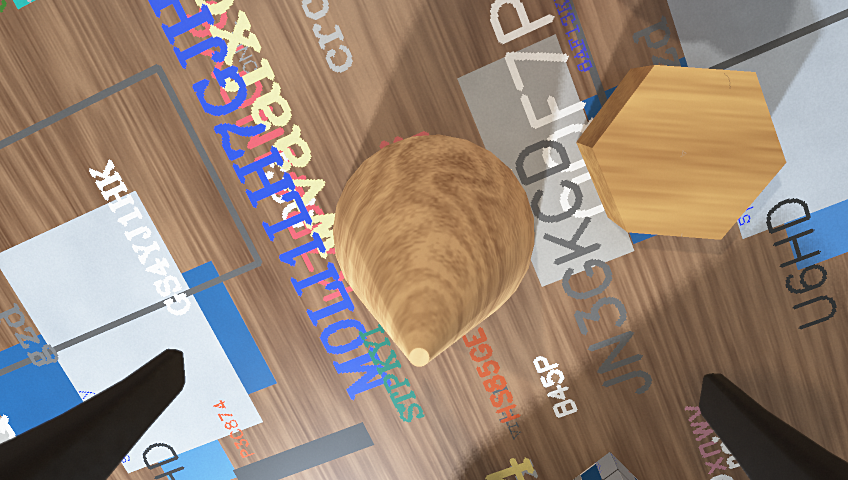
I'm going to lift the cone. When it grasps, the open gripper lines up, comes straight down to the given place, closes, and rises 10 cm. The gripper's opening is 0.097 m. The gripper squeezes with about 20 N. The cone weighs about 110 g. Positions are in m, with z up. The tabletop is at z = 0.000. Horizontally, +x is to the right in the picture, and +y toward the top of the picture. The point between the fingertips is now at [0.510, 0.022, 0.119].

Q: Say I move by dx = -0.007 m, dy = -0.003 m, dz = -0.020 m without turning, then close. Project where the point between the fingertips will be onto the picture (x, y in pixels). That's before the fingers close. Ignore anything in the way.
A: [409, 345]

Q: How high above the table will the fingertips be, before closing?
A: 0.099 m

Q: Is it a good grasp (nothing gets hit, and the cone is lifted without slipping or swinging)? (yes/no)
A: yes

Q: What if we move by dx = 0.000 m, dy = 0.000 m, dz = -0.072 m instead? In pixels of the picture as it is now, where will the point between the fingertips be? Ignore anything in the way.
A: [442, 267]
